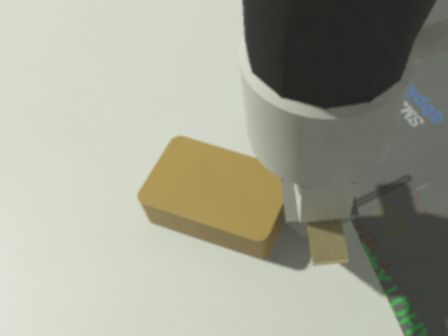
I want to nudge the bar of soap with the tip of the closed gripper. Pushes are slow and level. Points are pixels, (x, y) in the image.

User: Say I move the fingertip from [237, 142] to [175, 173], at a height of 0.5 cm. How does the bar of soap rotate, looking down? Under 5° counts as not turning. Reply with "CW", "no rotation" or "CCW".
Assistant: CCW
